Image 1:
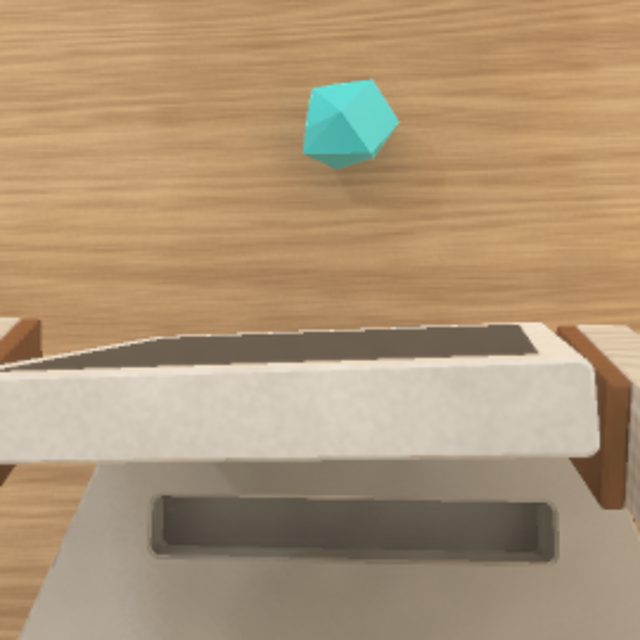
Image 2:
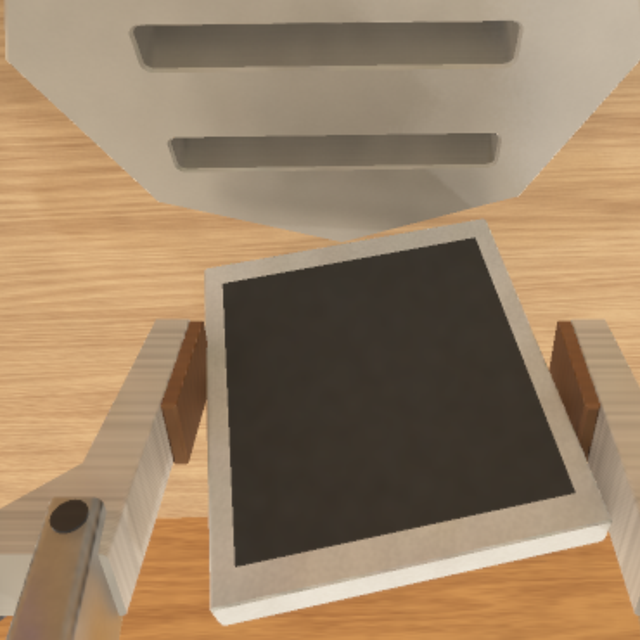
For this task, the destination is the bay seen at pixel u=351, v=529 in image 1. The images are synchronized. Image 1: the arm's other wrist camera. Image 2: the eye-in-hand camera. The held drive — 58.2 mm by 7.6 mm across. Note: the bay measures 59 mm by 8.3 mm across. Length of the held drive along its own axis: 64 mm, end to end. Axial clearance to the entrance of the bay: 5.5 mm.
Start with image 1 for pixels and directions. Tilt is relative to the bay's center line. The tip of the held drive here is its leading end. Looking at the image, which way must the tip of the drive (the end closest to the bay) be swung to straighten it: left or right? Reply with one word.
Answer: left

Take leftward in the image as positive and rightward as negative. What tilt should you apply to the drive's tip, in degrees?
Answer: 9.7°

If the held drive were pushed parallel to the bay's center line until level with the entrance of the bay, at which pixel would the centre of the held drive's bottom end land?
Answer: [341, 357]

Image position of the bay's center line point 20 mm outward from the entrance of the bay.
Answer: [356, 547]

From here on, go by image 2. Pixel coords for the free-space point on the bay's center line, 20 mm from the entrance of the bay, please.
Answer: [333, 242]

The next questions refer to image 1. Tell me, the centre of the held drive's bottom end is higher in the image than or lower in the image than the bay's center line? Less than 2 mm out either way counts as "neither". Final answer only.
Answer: Higher

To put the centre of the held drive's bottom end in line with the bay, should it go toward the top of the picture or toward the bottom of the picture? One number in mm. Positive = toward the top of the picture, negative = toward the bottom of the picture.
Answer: -25

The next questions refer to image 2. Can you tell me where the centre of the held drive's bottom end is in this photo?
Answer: [348, 254]

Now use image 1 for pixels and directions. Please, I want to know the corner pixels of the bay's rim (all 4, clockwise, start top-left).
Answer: [152, 495], [553, 503], [556, 563], [149, 555]

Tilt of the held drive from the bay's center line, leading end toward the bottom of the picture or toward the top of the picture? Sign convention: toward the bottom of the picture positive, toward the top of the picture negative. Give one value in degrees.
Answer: -7.8

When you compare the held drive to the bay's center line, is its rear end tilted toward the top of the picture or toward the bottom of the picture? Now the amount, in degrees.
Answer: Down, 7.8 deg

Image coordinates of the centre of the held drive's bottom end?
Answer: [342, 355]

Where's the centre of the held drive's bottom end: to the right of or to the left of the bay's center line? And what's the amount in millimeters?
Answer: Left, 1 mm

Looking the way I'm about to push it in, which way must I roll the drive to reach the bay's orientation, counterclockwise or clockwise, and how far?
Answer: Clockwise, 2.7°.

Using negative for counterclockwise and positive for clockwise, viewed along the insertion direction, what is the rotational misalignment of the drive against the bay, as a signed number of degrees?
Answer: -2.7°

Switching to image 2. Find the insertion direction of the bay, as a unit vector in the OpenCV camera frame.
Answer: [-0.02, -0.80, 0.60]

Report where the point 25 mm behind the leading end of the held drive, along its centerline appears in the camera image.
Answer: [370, 354]

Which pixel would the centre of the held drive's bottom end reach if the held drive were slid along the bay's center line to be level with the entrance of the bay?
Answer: [348, 232]

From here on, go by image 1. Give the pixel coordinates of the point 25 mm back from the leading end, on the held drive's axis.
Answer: [312, 371]

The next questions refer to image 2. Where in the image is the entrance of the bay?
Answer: [335, 153]

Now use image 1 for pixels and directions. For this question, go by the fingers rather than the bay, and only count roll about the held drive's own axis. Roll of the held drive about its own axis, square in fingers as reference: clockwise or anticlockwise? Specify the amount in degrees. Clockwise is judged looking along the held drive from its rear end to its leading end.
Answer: Anticlockwise, 3.5 deg

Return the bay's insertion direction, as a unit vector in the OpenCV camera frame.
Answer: [0.03, 0.23, 0.97]
